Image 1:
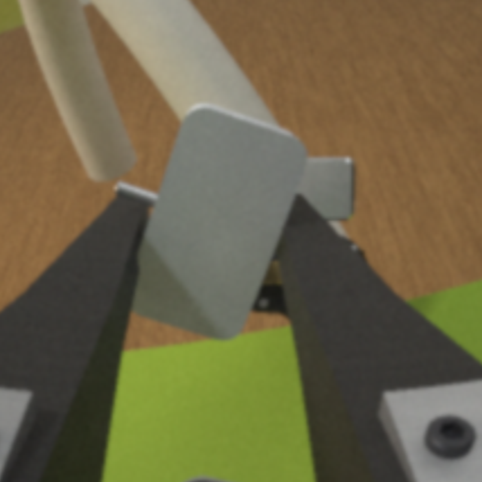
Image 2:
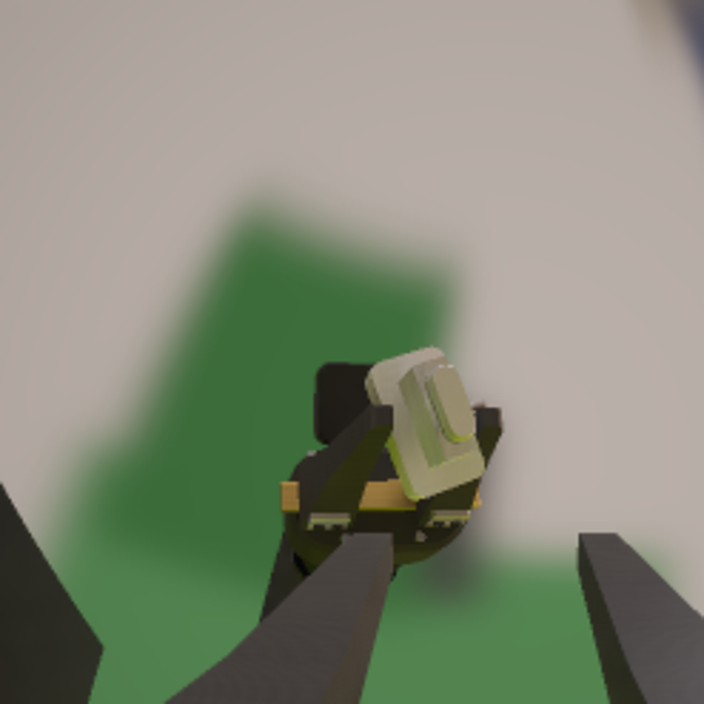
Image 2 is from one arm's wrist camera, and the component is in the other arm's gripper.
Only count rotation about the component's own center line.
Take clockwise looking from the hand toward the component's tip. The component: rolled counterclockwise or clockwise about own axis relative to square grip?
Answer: clockwise
